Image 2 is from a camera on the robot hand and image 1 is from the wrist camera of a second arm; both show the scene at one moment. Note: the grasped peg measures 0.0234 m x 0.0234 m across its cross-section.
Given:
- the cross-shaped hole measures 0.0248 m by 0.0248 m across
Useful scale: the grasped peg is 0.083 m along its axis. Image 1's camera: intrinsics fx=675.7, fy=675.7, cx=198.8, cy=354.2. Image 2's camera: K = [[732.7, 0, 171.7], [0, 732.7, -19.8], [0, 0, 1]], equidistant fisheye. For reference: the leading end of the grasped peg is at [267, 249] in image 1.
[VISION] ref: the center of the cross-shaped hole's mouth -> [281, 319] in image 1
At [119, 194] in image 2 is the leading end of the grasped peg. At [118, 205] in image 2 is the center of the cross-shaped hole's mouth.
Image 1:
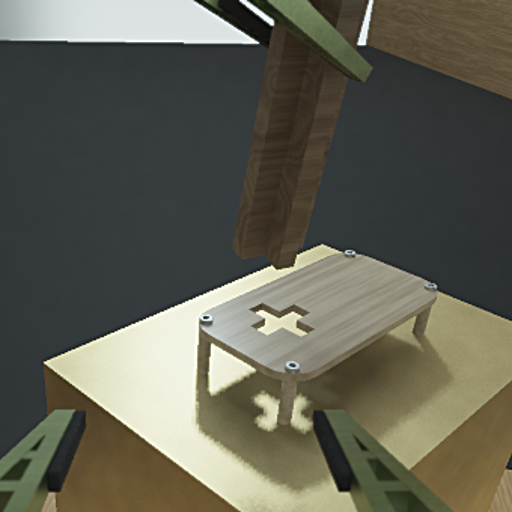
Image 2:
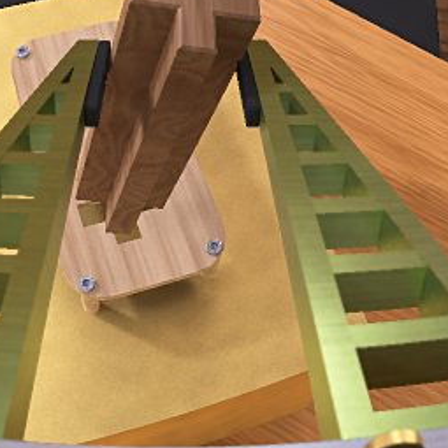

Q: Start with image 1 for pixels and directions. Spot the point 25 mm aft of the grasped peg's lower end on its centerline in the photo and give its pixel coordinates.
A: [282, 181]
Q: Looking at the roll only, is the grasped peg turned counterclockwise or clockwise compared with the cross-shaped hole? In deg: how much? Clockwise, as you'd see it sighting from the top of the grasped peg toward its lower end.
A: 18.6° clockwise
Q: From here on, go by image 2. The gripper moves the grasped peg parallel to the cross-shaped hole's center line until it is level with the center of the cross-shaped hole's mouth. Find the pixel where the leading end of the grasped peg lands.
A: [122, 237]
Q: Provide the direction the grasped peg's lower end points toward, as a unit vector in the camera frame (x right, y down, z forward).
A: [-0.22, 0.65, 0.73]
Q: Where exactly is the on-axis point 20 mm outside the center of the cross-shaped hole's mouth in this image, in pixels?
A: [116, 176]
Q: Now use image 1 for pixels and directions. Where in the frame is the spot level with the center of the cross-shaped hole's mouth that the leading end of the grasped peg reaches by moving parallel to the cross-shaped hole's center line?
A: [258, 326]
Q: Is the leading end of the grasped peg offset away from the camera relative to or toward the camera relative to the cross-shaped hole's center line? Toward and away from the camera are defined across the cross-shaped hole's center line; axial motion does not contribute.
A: Toward
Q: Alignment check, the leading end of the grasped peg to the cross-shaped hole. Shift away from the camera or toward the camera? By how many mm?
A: 7.2 mm away
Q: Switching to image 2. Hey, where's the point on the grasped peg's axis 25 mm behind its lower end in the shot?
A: [136, 151]
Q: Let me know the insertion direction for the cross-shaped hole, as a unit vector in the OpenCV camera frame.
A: [-0.03, 0.68, 0.73]
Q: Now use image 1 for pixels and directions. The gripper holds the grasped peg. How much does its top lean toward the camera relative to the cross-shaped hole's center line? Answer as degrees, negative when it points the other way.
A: 9.7
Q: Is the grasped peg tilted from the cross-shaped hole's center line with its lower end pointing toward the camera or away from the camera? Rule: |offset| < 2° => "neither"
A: Away
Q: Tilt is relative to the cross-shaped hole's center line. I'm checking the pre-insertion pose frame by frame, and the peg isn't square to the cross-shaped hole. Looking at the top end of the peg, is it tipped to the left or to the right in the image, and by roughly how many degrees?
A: To the right, about 5.4°
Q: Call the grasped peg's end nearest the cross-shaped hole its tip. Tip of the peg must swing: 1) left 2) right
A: 2
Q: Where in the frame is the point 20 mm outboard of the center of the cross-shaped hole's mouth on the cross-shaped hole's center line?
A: [288, 269]
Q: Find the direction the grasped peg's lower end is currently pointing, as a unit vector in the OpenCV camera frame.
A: [-0.12, 0.72, 0.69]
